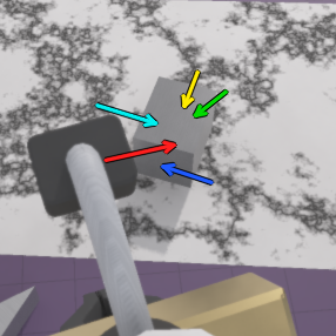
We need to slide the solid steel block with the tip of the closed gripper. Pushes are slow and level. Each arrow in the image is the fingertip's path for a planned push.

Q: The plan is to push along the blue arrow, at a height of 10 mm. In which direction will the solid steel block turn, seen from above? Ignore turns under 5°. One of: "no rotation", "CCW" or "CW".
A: CW
